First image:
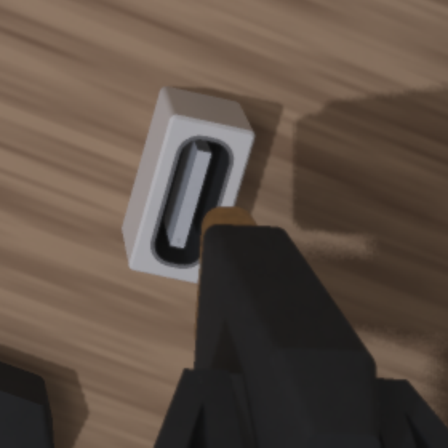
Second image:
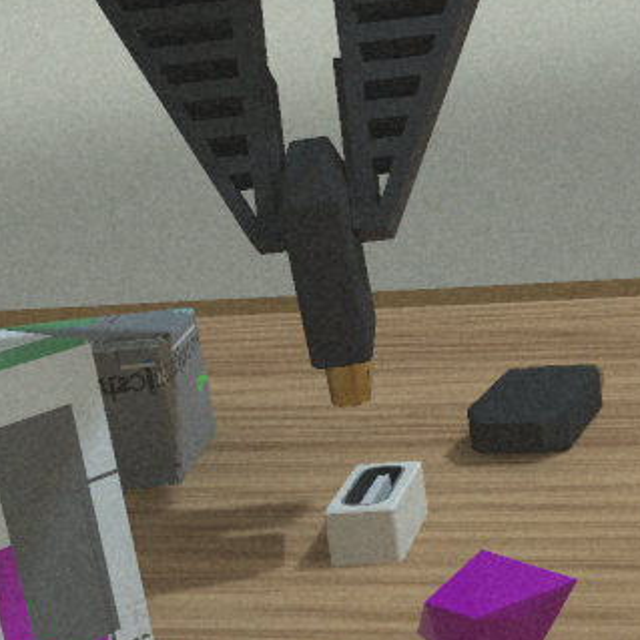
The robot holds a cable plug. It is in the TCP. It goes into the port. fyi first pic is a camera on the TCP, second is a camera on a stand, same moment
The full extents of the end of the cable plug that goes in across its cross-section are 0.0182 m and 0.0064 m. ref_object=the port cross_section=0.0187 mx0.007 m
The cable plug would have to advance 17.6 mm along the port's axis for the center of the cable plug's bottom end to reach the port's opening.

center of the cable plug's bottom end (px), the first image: (223, 279)
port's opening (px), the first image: (191, 202)
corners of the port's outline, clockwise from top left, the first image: (184, 135), (234, 146), (198, 268), (149, 258)
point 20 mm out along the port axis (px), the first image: (221, 292)
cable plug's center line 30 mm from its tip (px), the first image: (302, 436)
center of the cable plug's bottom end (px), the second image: (353, 385)
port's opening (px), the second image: (373, 485)
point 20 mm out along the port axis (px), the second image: (356, 370)
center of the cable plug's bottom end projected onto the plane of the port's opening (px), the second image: (369, 485)
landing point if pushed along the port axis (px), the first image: (197, 202)

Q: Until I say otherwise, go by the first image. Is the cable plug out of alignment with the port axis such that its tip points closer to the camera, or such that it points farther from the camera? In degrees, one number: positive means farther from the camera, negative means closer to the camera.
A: +6

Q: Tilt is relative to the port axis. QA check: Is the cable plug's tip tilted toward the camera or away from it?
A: The tip is tilted 6° away from the camera.

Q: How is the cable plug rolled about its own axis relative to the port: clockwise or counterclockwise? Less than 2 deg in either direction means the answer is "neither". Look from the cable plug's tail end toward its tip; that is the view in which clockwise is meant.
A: counterclockwise

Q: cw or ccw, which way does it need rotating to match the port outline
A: cw

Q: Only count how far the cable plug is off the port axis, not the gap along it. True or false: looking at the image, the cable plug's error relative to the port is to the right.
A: True

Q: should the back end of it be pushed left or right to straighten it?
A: left

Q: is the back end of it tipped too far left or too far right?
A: right

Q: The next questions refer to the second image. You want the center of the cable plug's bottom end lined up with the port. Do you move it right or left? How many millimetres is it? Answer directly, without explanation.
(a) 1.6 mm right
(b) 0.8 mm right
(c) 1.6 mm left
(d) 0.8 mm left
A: b

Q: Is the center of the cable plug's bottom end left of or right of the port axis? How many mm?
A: left, 0.8 mm
